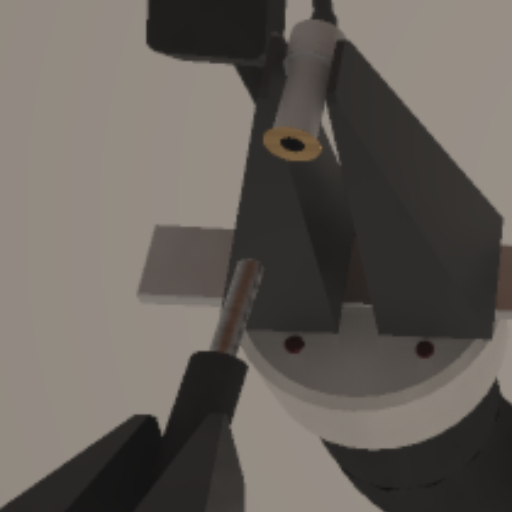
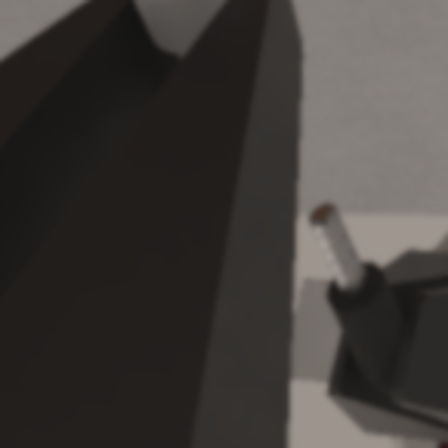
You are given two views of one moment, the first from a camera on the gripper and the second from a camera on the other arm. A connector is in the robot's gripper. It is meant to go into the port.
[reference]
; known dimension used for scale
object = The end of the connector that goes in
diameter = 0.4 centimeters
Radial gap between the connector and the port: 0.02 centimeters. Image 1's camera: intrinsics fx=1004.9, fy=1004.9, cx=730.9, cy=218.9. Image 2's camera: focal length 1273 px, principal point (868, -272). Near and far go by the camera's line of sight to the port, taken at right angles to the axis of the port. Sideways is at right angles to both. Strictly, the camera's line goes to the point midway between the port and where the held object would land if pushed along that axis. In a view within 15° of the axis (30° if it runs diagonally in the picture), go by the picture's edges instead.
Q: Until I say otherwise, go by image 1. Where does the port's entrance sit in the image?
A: (292, 144)
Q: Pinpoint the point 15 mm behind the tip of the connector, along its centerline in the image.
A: (225, 345)
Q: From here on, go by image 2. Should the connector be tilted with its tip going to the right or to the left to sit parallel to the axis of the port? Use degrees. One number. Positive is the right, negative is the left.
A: 2
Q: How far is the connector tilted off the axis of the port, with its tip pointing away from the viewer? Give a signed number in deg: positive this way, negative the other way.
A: 3
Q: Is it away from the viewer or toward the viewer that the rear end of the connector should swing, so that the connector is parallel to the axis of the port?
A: Away
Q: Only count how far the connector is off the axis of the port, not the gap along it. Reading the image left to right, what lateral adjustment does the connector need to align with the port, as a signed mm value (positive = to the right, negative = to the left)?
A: -3.8 mm
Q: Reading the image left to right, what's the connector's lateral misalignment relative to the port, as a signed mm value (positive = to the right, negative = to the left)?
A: +3.8 mm
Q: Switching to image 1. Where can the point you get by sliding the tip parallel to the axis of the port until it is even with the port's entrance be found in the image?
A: (291, 115)
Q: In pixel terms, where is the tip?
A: (252, 263)
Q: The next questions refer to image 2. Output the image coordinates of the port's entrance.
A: (248, 121)
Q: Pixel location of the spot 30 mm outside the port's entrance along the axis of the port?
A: (307, 260)
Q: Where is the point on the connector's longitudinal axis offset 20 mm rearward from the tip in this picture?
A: (358, 293)
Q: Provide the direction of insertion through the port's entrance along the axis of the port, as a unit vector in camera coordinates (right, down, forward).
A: [0.02, -0.81, -0.58]
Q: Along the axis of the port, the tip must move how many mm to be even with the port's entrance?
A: 32.0 mm
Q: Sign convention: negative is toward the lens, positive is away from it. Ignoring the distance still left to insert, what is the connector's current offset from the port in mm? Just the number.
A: 7.9
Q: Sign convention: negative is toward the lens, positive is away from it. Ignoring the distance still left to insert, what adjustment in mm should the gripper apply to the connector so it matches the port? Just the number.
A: -7.9
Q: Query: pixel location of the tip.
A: (321, 212)
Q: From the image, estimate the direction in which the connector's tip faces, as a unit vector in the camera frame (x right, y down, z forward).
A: [-0.04, -0.83, -0.56]
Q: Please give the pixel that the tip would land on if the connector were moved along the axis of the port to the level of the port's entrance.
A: (263, 64)
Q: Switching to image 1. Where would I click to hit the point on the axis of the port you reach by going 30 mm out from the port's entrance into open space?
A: (257, 279)
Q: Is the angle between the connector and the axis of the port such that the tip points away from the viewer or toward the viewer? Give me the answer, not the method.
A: Toward
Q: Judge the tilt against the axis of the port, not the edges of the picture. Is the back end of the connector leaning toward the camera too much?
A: No
